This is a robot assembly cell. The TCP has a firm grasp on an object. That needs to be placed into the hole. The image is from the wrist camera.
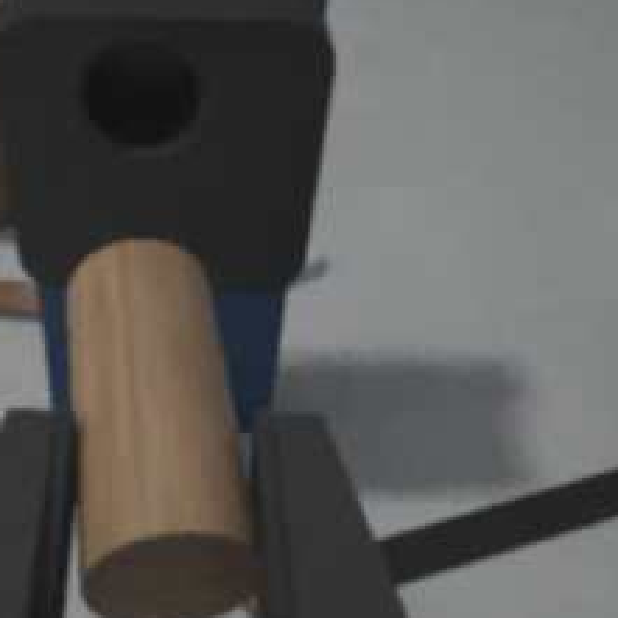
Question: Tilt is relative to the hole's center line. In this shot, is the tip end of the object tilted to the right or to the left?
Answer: It's tilted to the left.

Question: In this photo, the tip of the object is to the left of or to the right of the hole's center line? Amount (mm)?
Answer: Right, 1.4 mm

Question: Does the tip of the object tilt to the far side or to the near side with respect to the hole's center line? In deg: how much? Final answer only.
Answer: Far side, 1°

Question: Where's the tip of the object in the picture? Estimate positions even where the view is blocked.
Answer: (138, 293)

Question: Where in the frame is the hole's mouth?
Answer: (141, 103)

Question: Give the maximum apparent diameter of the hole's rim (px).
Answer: 116 px

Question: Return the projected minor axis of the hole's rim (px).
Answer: 100 px

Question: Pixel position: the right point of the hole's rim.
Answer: (198, 106)

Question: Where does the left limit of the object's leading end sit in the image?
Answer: (68, 295)

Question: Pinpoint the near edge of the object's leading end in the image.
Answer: (141, 239)

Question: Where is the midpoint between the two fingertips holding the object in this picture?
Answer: (164, 438)

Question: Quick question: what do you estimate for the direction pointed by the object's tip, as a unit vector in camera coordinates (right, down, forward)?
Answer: [-0.11, -0.69, 0.72]

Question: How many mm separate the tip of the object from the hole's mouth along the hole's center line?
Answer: 58.5 mm

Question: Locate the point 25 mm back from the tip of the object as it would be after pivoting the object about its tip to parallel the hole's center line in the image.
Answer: (132, 411)

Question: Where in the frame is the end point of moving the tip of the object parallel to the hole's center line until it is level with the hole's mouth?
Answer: (147, 103)

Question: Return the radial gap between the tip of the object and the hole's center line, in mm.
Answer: 1.4 mm
